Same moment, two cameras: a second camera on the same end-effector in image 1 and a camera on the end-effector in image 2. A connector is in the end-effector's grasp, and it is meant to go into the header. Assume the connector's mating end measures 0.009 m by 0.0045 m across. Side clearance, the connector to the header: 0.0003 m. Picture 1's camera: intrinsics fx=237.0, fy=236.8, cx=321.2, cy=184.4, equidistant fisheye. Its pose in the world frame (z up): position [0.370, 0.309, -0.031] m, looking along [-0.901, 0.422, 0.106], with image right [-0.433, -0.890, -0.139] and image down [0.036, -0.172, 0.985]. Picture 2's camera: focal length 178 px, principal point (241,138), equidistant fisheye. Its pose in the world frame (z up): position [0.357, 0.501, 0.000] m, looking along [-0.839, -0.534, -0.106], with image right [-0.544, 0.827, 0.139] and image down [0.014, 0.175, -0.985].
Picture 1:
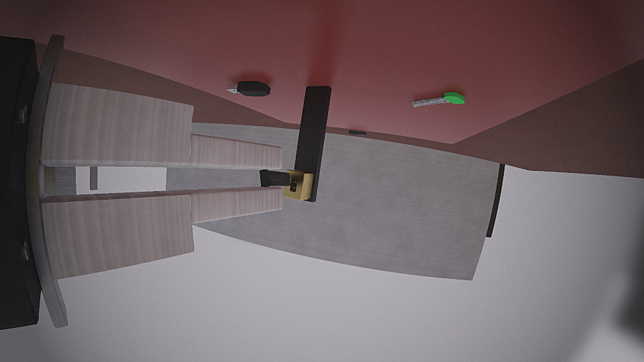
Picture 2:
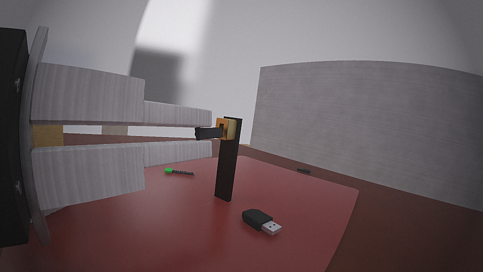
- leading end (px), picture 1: (287,179)
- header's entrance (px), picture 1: (293,184)
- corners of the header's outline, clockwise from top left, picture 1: (291,177), (297,178), (295,192), (289,191)
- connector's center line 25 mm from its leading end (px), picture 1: (266,178)
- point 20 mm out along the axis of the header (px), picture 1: (276,186)
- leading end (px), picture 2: (221,132)
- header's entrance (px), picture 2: (221,128)
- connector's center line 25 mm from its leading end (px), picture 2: (200,133)
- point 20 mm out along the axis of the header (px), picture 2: (206,127)
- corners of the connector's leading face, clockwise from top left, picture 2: (218,128), (222,127), (223,137), (219,137)
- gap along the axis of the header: 3.4 mm
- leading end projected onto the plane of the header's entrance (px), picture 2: (223,132)
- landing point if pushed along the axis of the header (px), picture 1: (290,179)

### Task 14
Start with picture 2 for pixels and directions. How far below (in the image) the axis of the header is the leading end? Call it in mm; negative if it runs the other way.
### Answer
+3.6

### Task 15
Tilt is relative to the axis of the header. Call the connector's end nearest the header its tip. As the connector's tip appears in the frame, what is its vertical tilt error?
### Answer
Tip tilted up

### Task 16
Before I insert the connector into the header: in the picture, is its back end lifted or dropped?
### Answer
Dropped

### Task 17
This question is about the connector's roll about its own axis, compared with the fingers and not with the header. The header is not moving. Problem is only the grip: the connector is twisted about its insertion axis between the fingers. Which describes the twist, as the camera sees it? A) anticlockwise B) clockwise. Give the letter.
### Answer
A

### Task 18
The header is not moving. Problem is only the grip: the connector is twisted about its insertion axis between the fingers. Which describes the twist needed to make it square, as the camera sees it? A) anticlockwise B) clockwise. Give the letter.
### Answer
B

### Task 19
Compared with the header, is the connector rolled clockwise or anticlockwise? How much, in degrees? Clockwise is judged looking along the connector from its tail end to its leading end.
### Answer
anticlockwise, 18°

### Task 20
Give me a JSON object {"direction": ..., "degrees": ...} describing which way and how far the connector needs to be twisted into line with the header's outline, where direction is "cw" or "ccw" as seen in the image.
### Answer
{"direction": "cw", "degrees": 18}

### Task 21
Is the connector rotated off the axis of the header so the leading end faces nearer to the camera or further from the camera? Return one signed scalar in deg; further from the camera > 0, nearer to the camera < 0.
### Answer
-3

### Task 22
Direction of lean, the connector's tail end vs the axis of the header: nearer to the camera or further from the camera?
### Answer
further

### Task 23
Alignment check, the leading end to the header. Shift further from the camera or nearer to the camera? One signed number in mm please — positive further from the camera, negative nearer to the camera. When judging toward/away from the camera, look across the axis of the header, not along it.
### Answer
+2.9

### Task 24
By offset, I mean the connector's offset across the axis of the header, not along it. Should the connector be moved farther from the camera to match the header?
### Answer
Yes

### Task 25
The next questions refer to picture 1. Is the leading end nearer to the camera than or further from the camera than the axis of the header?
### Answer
further
